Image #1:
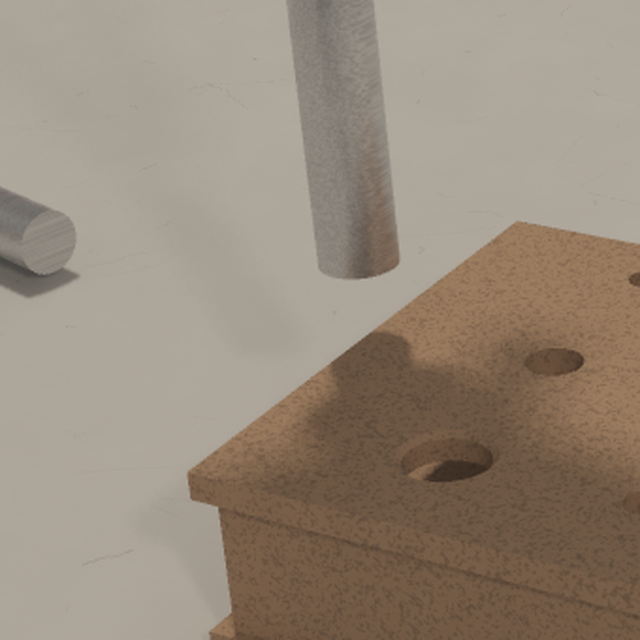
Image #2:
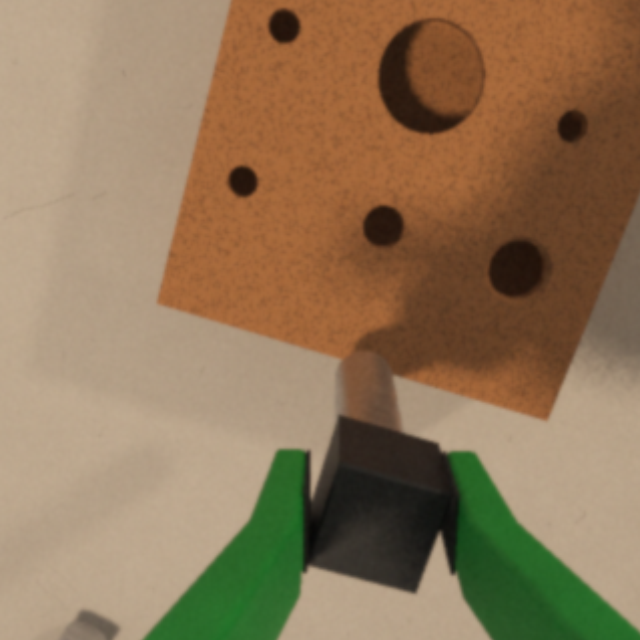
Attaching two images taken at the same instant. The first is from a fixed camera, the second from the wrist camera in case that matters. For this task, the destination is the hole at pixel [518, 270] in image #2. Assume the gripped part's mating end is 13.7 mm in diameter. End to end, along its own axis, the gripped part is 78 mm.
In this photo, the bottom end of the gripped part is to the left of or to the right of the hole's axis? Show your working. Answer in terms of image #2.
Tip at (363, 379), hole at (518, 270)
Gap along the axis ≈ 13.8 mm
Pushed straight in, it lands at (361, 364)
Its miss has a component of 154.3 px left
Scale that way ≈ 4.05 px/mm
Offset = 154.3 / 4.05 = 38.1 mm
So: left
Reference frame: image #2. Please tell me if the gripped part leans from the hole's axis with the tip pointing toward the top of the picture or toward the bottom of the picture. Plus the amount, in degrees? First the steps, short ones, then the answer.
Tip at (363, 379)
50 mm back along its center line: (371, 460)
If it were straight, that would be at (376, 454)
The difference has a component of 5.7 px toward the bottom of the picture
At about 5.23 px/mm, that's 5.7 / 5.23 = 1.1 mm
Its back end leans asin(1.1 / 50) = 1° that way, so its tip points toward the top of the picture
So: up, 1 deg
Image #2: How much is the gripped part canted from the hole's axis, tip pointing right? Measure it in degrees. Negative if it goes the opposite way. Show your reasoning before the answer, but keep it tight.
Tip at (363, 379)
50 mm back along its center line: (371, 460)
If it were straight, that would be at (376, 454)
The difference has a component of 4.5 px left
At about 5.57 px/mm, that's 4.5 / 5.57 = 0.8 mm
Its back end leans asin(0.8 / 50) = 1° that way, so its tip points right
So: 1
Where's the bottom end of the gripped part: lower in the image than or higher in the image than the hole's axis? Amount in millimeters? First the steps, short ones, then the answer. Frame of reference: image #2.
Tip at (363, 379), hole at (518, 270)
Gap along the axis ≈ 13.8 mm
Pushed straight in, it lands at (361, 364)
Its miss has a component of 92.7 px toward the bottom of the picture
Scale that way ≈ 4.03 px/mm
Offset = 92.7 / 4.03 = 23.0 mm
So: lower, 23.0 mm
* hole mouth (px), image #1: (446, 455)
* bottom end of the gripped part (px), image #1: (359, 262)
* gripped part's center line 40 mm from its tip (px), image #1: (333, 30)
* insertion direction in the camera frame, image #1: [0.02, 0.86, 0.51]
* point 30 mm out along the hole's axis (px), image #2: (549, 292)
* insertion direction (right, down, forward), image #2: [-0.03, -0.32, 0.95]
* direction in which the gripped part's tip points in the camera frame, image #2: [-0.01, -0.34, 0.94]
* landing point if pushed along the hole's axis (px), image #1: (366, 337)
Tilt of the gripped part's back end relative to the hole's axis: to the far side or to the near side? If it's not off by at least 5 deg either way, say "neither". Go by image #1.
neither
